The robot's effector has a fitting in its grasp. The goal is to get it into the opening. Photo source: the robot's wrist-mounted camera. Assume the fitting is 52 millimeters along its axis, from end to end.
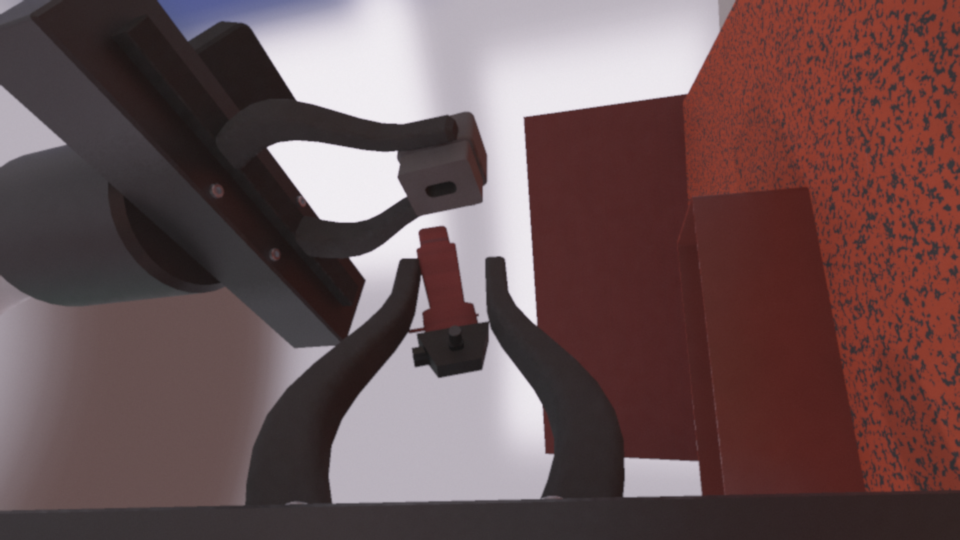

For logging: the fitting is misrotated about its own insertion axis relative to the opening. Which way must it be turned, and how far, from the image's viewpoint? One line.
counterclockwise 16 degrees

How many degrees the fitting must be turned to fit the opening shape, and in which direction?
16° counterclockwise

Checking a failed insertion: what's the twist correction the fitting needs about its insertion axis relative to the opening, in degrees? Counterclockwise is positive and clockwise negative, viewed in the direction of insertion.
16°

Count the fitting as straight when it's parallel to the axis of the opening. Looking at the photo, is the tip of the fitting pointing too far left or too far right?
It's pointing too far left.

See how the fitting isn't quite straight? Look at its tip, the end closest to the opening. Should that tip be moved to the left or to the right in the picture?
Right

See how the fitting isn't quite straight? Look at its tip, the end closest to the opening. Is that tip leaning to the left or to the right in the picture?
Left

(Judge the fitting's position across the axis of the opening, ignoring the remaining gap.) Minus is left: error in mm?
-1.4 mm

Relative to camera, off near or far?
Far

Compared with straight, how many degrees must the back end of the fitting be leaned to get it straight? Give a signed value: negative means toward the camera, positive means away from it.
+5°

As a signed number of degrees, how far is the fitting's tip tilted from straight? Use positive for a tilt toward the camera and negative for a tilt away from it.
-5°
